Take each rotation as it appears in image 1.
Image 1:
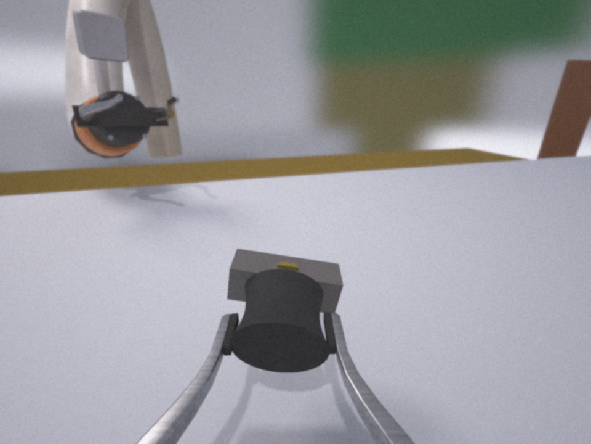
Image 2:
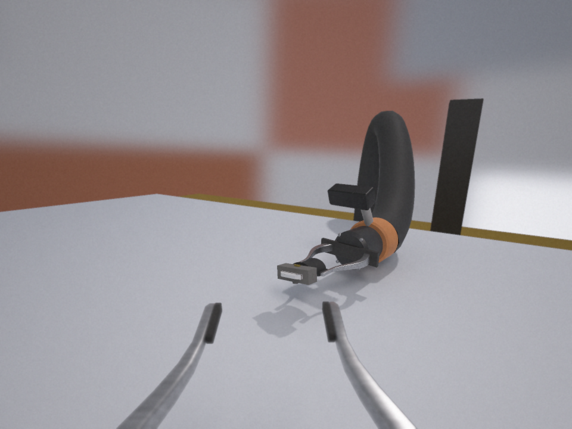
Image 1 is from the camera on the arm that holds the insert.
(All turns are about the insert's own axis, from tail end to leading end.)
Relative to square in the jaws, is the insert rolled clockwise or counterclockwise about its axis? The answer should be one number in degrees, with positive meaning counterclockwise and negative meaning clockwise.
-9.7

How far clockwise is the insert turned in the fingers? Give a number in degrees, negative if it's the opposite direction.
9.7
